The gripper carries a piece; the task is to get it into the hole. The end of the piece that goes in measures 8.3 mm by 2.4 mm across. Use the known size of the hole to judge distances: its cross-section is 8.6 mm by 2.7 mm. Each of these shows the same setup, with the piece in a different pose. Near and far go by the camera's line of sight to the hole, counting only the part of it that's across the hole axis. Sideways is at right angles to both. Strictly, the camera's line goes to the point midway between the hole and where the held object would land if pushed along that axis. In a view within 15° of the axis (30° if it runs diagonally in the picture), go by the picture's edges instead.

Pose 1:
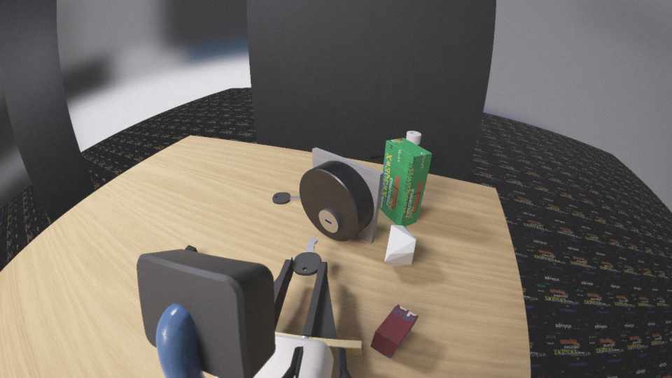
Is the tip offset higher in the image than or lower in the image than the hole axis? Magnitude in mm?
Lower, 5.1 mm
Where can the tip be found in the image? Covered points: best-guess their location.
(314, 237)
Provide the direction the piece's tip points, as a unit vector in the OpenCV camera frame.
[0.13, -0.53, 0.84]

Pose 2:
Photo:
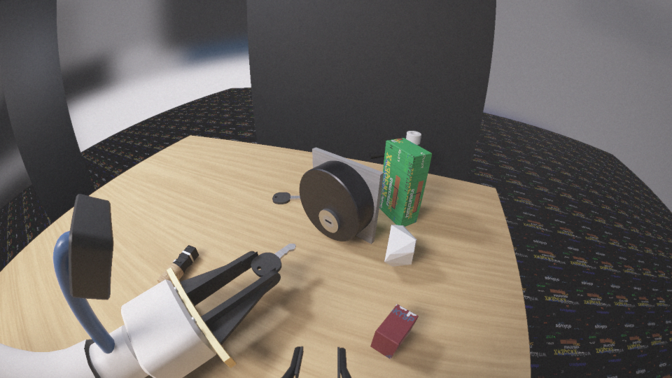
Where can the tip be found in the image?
(294, 245)
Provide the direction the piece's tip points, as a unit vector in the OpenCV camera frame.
[0.65, -0.40, 0.64]

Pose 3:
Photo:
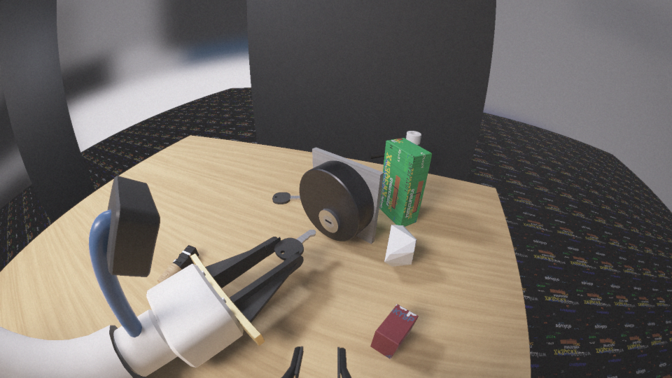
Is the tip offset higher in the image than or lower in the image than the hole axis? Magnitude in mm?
0.0 mm
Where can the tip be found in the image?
(314, 231)
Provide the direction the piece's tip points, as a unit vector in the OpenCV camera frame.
[0.65, -0.40, 0.64]

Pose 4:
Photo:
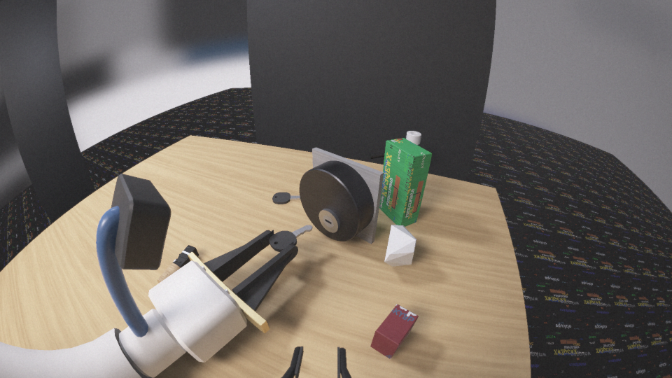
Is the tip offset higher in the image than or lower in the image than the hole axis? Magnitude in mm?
Higher, 5.4 mm
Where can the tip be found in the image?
(311, 226)
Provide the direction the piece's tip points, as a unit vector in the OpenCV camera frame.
[0.77, -0.34, 0.54]

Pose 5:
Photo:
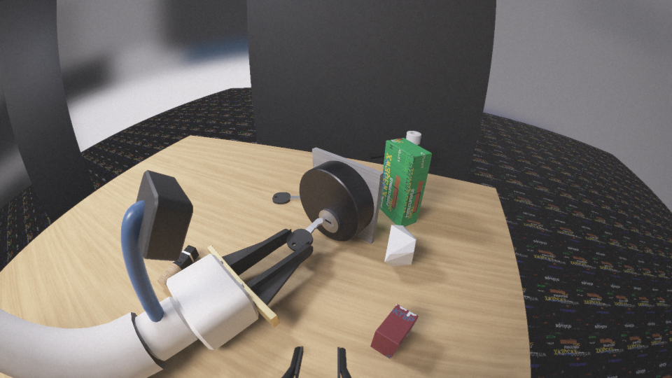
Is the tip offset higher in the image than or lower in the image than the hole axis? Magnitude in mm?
Higher, 5.5 mm
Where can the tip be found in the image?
(322, 219)
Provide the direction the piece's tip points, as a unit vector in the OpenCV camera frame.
[0.65, -0.57, 0.51]

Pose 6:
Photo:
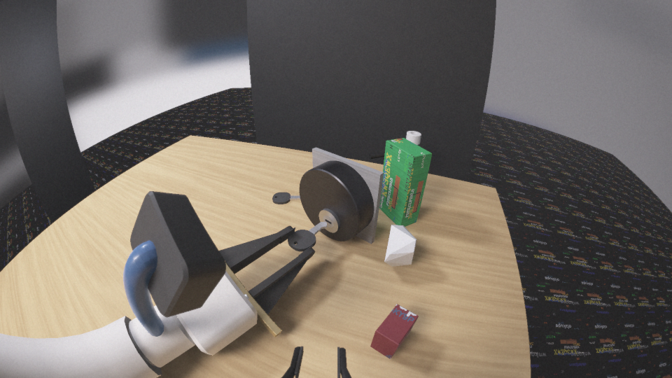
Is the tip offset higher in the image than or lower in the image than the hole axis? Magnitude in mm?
0.0 mm
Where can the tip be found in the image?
(326, 223)
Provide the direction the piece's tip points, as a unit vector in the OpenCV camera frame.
[0.65, -0.40, 0.64]

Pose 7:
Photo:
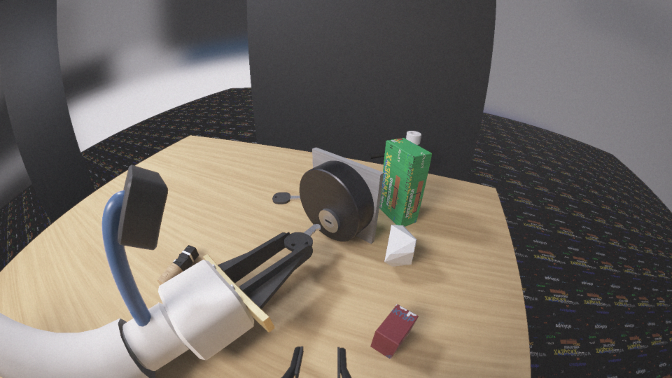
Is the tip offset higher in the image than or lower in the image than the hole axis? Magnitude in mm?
Higher, 2.2 mm
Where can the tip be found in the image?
(319, 225)
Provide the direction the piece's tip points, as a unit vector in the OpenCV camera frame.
[0.51, -0.36, 0.78]

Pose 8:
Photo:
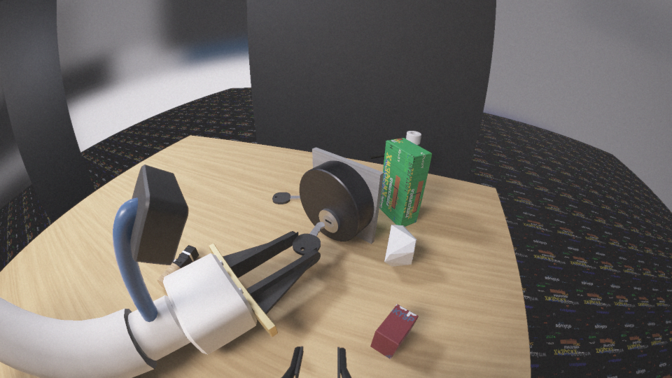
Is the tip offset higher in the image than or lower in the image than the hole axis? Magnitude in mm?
Higher, 2.1 mm
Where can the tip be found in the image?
(322, 222)
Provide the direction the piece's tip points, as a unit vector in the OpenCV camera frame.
[0.41, -0.51, 0.76]
